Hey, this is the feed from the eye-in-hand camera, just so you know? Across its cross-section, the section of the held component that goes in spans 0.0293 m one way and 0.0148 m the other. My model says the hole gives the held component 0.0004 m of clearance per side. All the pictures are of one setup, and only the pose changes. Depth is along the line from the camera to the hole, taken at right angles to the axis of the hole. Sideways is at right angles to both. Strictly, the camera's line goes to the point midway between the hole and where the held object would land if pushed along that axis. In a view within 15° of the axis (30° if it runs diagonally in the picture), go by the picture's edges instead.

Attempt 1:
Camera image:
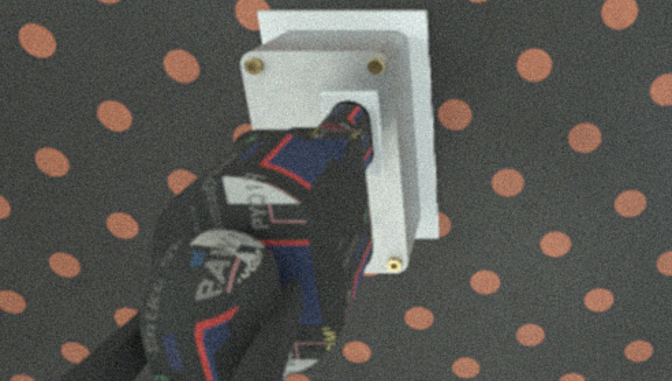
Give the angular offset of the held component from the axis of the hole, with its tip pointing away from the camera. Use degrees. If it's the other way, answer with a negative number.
0
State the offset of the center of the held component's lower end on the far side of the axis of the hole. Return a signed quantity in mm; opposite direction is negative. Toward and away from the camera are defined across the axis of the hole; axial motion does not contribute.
0
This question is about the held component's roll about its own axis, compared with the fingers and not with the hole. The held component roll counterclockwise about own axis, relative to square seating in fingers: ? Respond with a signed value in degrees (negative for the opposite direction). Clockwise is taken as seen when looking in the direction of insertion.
0
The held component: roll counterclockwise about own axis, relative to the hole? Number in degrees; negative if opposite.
0
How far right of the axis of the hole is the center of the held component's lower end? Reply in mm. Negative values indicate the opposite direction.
0
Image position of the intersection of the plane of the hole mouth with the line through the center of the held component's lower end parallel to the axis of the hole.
(352, 136)

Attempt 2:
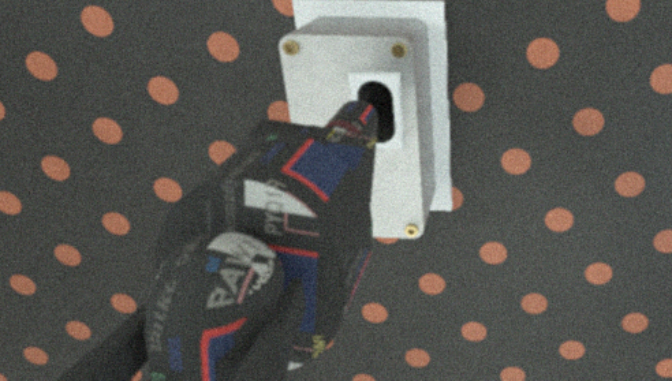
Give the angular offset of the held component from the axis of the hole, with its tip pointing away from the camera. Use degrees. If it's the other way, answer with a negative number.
0
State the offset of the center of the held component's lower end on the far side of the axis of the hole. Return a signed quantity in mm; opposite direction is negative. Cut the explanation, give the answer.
-2
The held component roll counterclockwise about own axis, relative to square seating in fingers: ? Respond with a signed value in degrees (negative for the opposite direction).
-10
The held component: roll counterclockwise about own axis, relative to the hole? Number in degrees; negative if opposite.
-9
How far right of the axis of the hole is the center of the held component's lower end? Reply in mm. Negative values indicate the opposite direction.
-1
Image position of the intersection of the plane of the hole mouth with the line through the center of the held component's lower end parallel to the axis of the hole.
(375, 108)

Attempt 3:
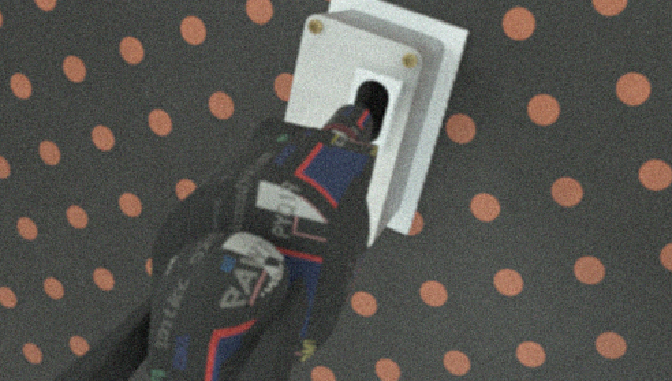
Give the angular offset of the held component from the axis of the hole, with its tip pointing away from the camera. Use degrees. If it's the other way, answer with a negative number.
+4
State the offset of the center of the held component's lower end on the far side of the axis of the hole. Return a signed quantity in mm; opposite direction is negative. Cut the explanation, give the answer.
-3
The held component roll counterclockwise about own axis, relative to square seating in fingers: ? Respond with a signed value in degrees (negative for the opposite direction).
-17
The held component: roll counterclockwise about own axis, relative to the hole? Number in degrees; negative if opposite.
0
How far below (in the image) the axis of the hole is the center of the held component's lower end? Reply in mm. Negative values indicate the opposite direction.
+4
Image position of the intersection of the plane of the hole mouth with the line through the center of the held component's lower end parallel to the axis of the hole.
(380, 116)

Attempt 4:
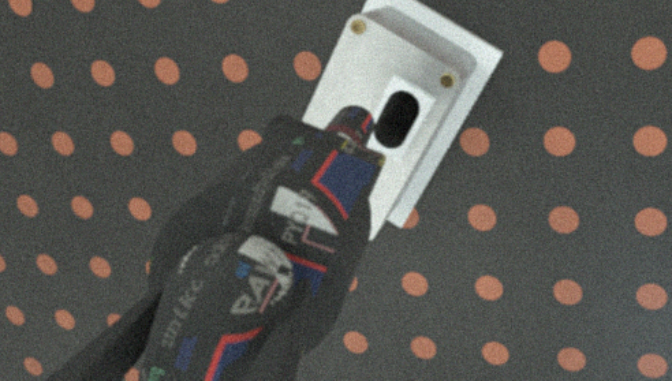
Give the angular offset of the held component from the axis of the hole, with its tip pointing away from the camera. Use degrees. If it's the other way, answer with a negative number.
+4
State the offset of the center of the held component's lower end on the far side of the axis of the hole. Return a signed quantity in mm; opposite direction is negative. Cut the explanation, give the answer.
+3
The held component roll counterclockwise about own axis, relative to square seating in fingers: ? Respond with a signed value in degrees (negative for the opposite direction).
-25
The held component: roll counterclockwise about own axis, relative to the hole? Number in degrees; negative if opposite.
+4
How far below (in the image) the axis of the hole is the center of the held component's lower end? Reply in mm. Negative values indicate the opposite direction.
-7
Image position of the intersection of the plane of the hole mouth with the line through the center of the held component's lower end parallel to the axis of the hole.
(381, 111)

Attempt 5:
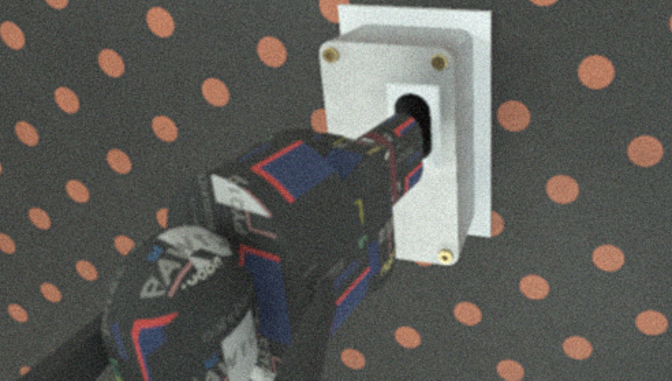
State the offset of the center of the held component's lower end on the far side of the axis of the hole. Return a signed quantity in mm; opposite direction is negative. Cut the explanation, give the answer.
0
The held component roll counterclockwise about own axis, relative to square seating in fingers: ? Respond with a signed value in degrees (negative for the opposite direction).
0
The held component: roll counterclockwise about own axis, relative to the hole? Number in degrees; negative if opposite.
+1
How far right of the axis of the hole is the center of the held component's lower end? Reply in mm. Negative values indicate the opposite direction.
+3
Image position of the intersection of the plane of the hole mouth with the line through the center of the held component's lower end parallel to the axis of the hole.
(418, 132)

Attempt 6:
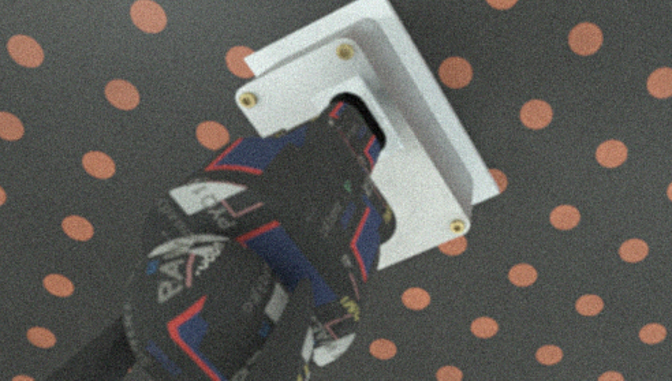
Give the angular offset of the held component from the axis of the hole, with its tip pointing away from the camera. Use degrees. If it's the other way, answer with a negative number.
0
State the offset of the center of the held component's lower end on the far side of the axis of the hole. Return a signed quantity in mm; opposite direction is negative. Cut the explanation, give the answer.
0
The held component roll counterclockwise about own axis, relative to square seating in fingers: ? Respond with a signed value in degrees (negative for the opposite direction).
+26
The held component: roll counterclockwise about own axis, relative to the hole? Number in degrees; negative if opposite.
0
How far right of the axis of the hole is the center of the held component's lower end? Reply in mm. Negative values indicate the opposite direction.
0
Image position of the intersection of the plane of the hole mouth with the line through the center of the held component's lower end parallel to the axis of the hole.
(358, 124)

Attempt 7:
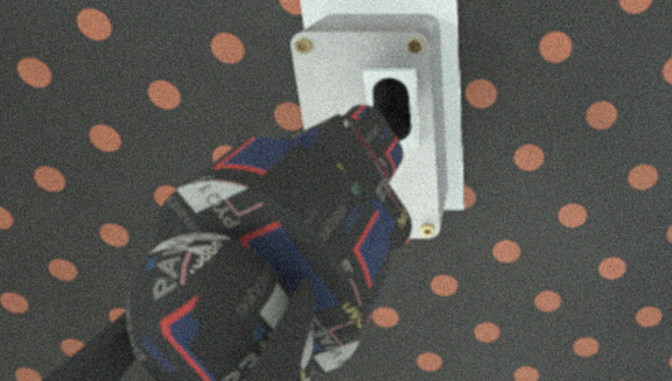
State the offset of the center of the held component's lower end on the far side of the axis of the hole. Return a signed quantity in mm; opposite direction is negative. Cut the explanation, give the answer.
+2
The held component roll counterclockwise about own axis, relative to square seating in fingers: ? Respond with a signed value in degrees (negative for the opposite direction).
+29
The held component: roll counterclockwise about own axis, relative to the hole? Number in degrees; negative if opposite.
+29
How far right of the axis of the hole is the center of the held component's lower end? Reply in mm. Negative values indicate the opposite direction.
-1
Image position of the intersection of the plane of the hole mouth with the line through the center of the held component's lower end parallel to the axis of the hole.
(388, 114)

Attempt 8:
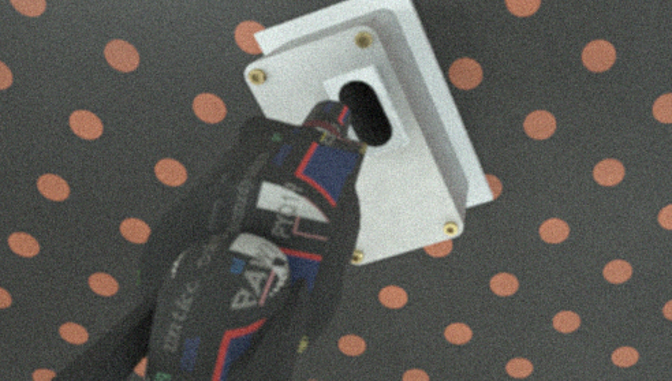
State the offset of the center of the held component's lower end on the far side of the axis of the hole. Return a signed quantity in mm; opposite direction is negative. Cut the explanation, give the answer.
+11
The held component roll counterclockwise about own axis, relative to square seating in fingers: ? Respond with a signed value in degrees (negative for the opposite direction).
-20
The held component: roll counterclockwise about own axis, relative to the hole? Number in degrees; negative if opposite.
-40
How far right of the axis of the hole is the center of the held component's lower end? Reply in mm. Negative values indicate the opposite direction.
-8
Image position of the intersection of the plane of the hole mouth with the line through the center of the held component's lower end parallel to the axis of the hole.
(334, 123)
